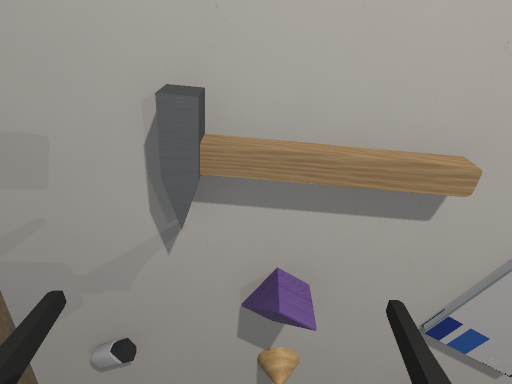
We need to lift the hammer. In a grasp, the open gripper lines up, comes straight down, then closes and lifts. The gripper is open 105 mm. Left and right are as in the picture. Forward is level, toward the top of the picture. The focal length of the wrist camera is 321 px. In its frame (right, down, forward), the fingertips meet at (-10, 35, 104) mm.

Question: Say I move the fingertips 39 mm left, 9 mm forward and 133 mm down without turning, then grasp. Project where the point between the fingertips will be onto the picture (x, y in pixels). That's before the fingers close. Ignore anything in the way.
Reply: (187, 133)

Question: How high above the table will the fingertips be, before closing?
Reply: 16 mm

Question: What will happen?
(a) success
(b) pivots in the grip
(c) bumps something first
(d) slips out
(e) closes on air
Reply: a
